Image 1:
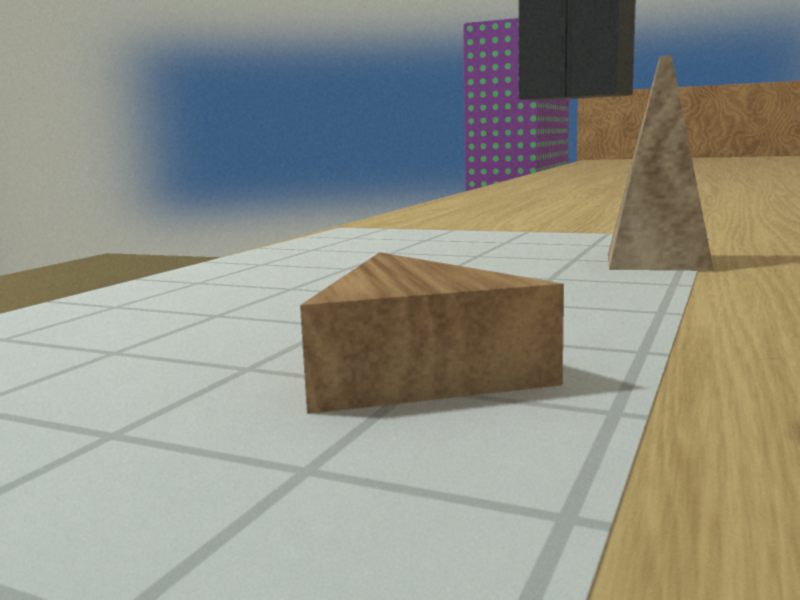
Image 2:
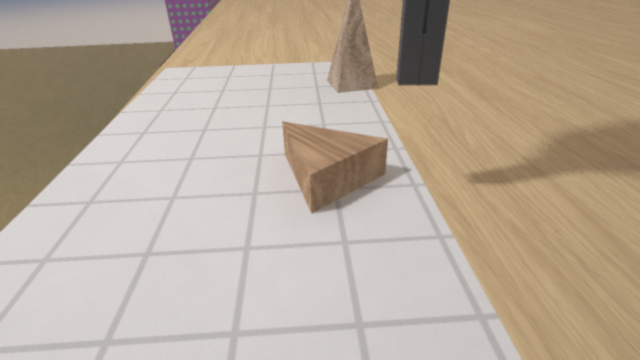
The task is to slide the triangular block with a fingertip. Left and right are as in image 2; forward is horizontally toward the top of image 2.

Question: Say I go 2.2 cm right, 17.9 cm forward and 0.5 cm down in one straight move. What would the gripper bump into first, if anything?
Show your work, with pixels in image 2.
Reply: Path of the gripper's tip: [416, 82] to [397, 25]
Height above the table: 6.7 cm to 6.2 cm
Nothing is in the way.
Answer: Nothing
